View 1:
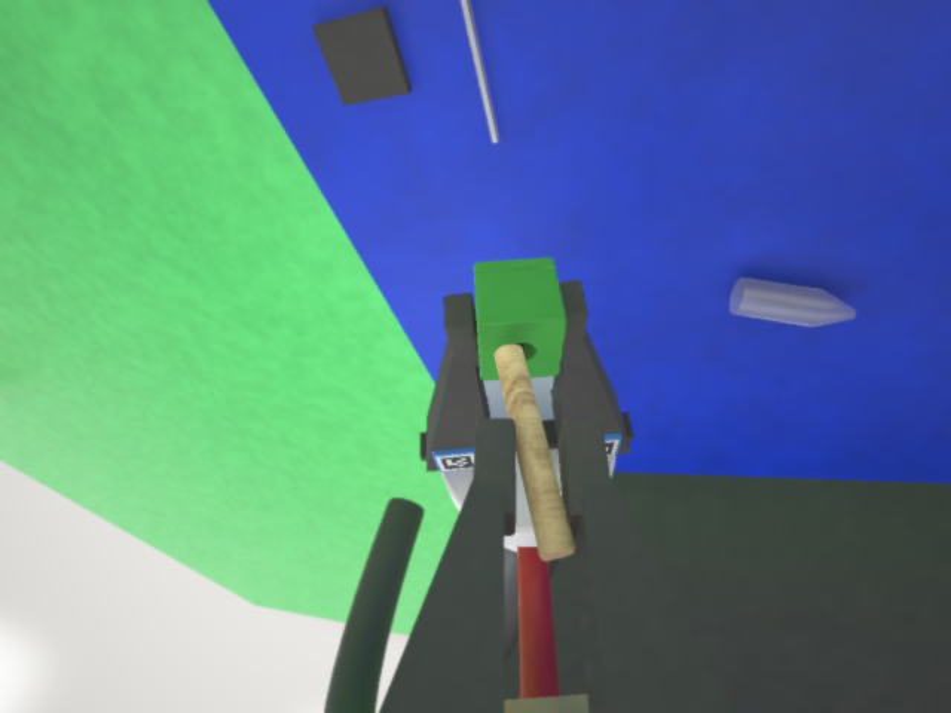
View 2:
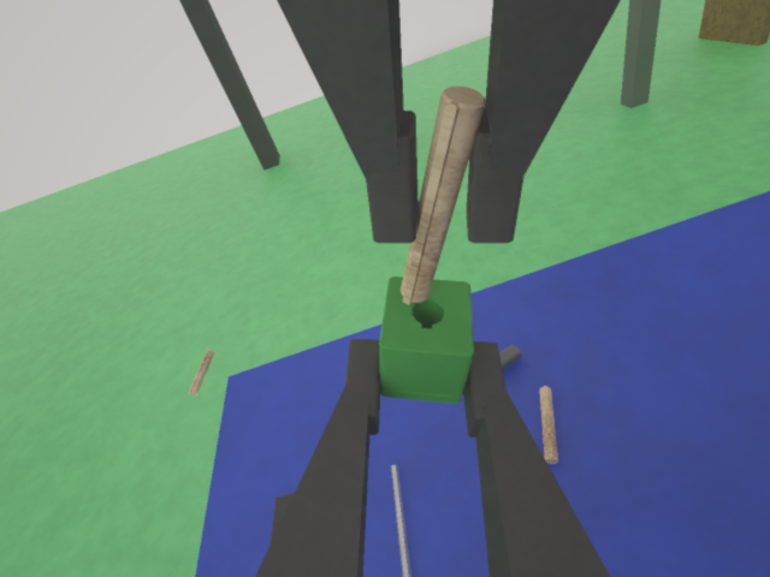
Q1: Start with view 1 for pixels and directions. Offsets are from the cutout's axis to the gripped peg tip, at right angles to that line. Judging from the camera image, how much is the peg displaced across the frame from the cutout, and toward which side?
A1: 3 mm toward the left

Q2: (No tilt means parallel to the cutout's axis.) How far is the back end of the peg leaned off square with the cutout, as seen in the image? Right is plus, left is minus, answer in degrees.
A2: 6.0°

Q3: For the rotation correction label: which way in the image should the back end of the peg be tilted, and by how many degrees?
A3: Left, 6.0°

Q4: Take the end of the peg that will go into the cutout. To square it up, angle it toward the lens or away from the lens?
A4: Away from the lens

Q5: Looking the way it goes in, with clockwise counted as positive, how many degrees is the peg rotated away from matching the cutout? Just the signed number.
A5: +25.1

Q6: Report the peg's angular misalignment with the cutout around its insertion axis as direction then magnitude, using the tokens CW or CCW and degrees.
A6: CW 25.1

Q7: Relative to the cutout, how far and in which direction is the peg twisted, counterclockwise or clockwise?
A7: It's twisted 25.1° clockwise.

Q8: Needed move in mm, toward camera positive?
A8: -4 mm

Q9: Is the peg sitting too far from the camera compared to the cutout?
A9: No
